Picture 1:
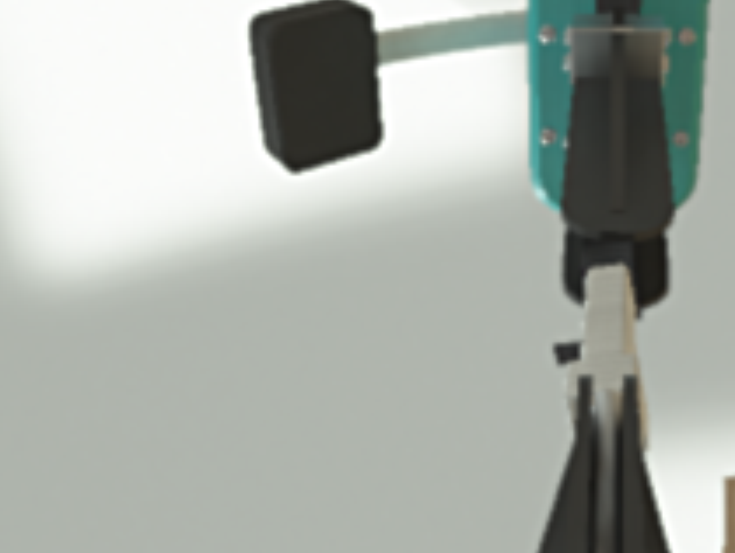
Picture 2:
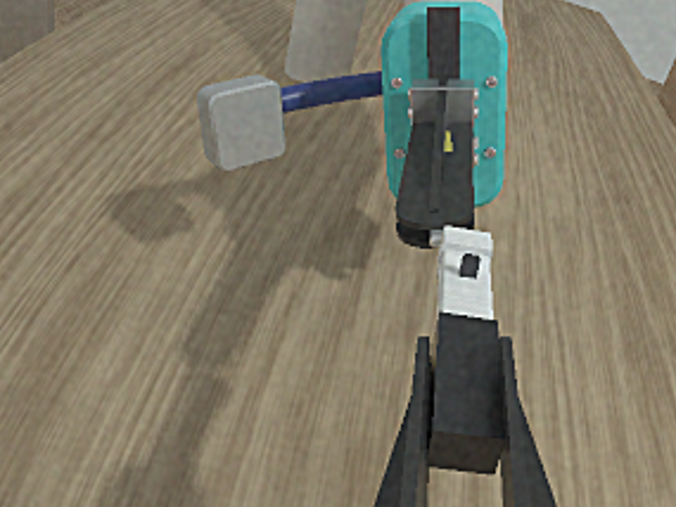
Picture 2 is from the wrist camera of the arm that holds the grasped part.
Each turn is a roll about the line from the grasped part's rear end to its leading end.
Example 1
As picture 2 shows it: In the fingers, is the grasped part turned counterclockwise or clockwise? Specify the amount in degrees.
clockwise, 11°
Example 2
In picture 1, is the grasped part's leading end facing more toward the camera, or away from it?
toward
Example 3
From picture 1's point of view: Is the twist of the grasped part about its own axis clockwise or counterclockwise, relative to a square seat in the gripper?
counterclockwise
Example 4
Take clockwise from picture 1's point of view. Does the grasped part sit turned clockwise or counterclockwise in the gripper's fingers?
counterclockwise
